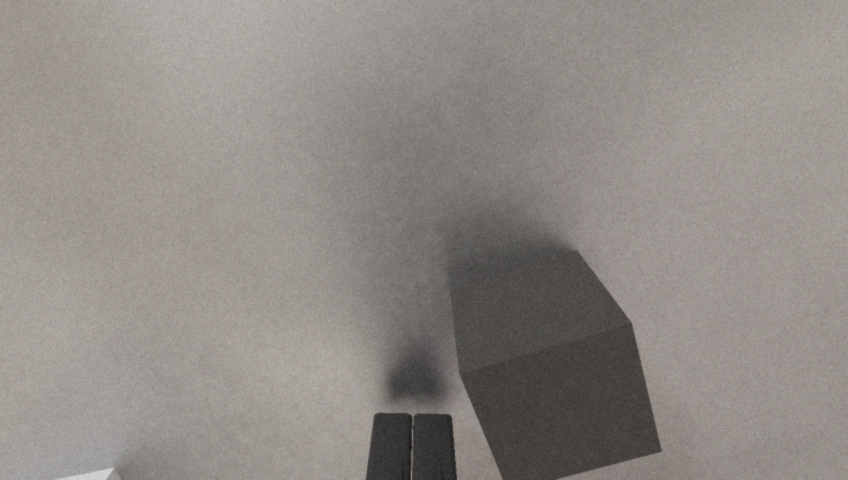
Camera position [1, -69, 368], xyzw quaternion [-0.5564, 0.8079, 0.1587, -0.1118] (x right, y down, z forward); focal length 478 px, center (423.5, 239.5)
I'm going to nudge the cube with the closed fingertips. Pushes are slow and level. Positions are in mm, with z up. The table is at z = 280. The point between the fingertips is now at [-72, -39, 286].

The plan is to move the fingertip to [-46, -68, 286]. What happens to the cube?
It slides, and turns clockwise by about 25° (seen from above).
